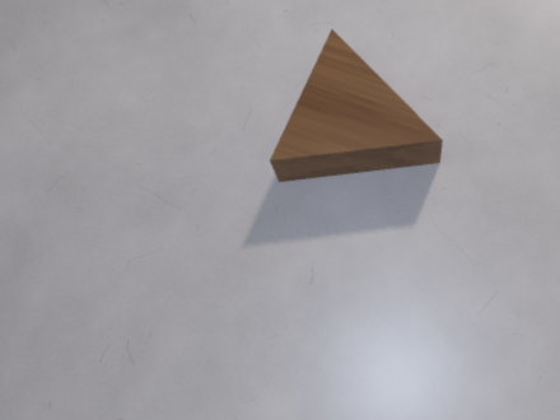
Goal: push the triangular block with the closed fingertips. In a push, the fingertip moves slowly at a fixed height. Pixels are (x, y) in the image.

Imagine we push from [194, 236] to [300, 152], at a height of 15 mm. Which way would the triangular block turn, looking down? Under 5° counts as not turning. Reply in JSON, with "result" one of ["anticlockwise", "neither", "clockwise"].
{"result": "neither"}
